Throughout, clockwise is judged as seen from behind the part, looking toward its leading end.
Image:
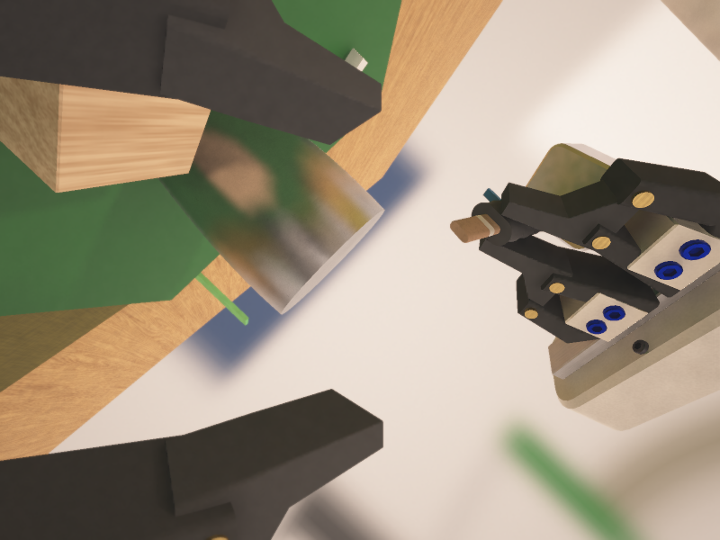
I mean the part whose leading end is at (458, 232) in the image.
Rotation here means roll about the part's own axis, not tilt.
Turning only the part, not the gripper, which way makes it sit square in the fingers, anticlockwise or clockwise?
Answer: Clockwise
